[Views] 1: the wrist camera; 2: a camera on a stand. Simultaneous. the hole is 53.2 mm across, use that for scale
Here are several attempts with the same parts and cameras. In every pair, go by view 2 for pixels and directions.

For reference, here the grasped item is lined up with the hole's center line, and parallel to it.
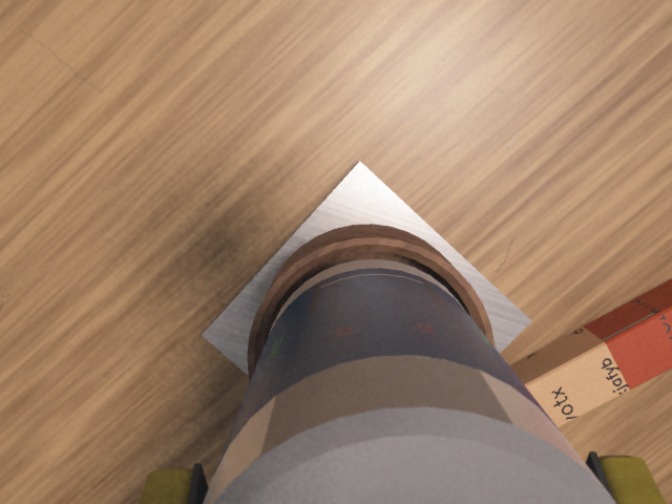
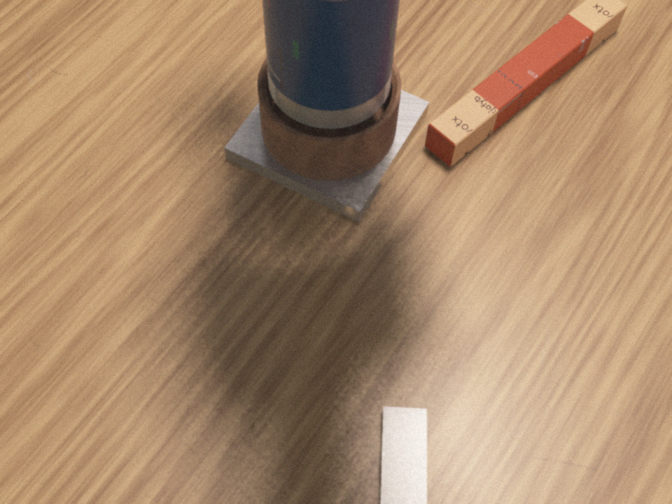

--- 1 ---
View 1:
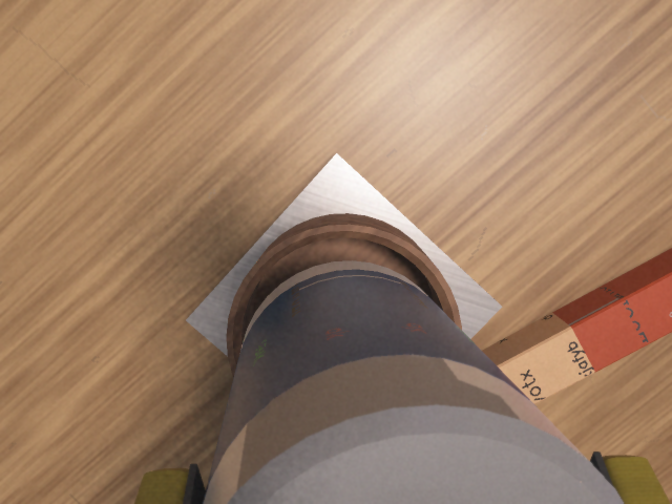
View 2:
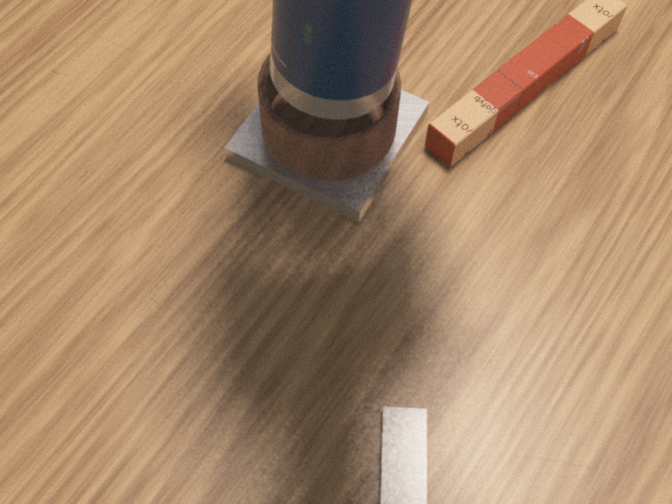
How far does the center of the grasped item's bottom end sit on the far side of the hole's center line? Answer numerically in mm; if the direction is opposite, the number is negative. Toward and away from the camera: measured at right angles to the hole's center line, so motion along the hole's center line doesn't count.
-2.3
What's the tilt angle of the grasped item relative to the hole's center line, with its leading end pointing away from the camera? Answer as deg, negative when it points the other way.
-1.4
